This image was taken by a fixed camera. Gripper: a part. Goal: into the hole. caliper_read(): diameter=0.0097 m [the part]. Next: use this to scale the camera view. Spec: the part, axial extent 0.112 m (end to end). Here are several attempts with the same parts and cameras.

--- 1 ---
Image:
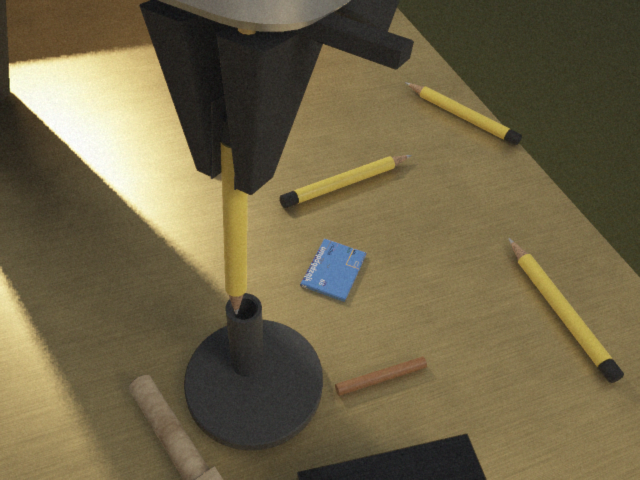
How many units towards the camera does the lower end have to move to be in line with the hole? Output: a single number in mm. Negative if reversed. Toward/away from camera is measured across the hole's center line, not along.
-4.0
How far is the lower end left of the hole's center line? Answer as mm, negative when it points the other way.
3.7
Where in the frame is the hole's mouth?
(243,307)

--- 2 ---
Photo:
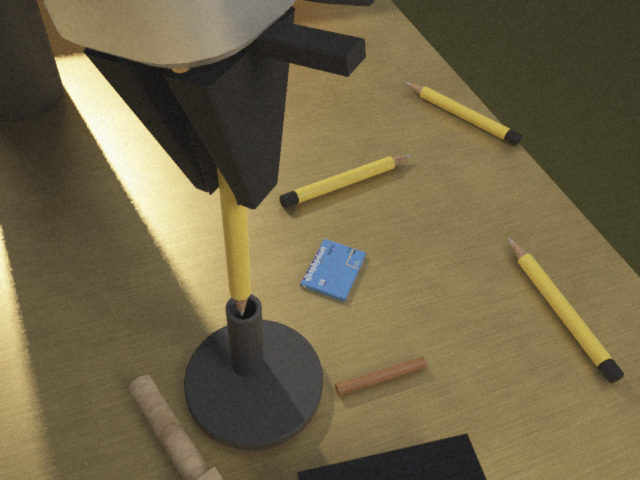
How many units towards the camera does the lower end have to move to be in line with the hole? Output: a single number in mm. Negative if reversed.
-5.2
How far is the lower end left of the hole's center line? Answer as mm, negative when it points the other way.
1.1
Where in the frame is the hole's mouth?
(243,307)

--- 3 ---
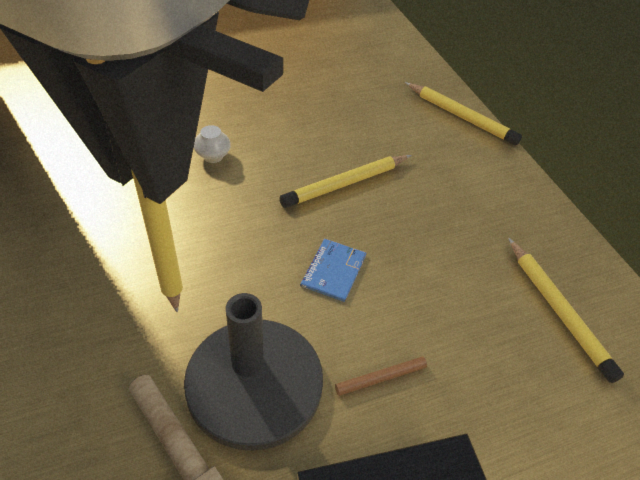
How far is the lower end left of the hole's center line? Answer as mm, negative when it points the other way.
31.2
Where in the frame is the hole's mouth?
(243,307)

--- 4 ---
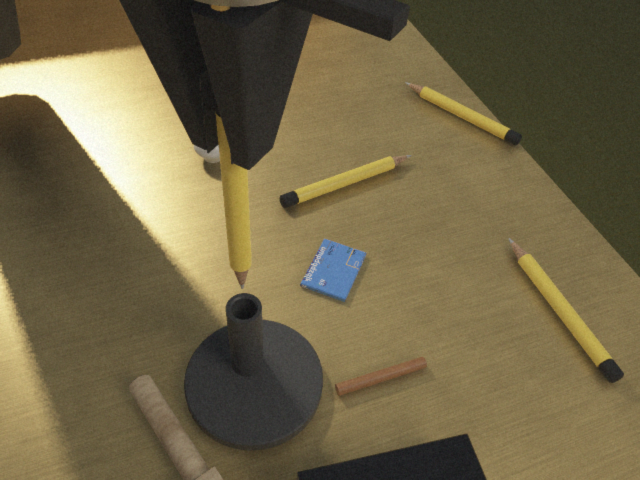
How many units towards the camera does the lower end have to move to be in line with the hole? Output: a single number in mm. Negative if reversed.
0.0
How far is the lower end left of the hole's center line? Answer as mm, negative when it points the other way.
0.0
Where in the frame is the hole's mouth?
(243,307)

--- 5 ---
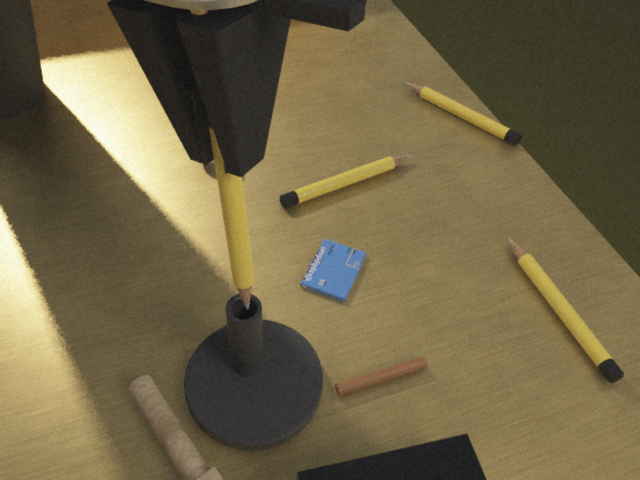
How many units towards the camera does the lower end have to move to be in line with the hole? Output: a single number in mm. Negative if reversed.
-1.6
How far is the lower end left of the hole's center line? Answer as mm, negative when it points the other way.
-1.7
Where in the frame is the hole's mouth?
(243,307)

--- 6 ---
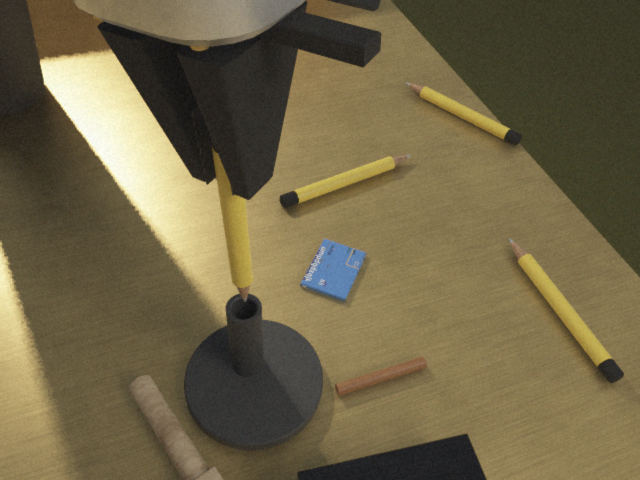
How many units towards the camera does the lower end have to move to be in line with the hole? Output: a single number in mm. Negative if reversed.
1.2
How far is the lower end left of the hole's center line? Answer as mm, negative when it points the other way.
-0.9
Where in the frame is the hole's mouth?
(243,307)
